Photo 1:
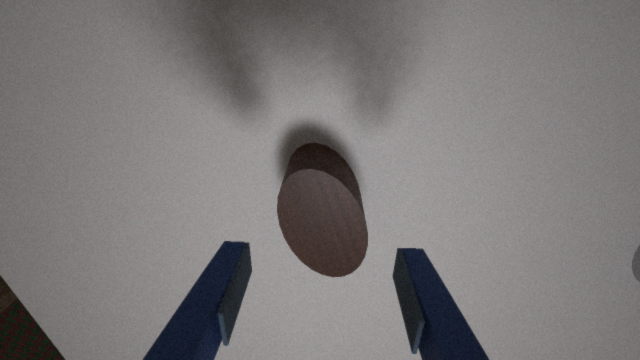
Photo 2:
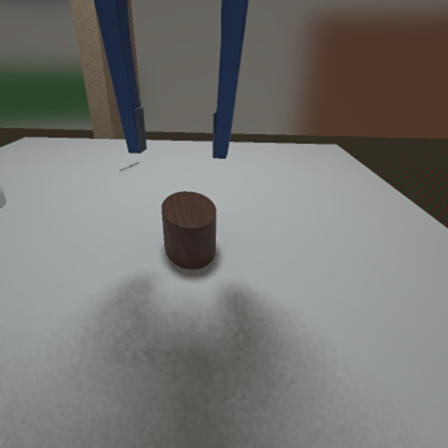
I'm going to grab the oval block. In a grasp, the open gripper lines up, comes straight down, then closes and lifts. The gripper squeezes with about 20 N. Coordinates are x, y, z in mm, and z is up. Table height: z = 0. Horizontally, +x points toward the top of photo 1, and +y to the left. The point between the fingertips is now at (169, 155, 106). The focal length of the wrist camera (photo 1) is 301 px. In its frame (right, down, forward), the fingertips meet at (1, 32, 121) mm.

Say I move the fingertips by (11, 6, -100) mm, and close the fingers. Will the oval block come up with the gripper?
No
